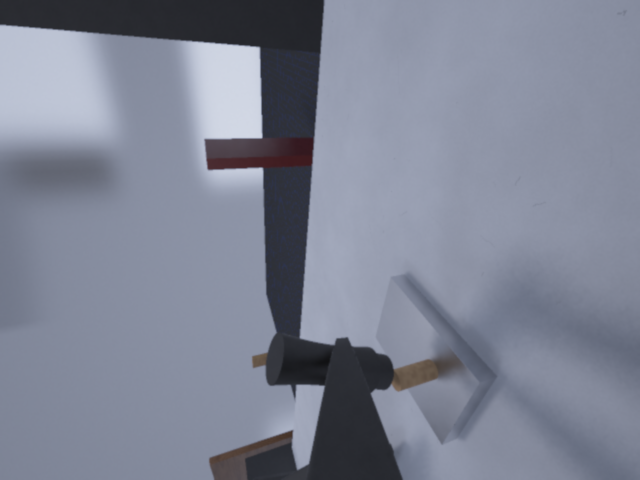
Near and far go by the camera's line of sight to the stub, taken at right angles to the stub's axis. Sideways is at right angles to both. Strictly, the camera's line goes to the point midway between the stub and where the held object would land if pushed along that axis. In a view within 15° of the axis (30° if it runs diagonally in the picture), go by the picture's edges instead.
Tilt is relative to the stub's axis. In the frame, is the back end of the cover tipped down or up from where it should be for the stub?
up
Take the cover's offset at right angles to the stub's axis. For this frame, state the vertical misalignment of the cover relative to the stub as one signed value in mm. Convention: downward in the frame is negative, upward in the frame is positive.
+5.3 mm
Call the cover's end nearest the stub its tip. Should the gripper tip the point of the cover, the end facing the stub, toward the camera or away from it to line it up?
Toward the camera
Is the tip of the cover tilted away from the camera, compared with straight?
Yes
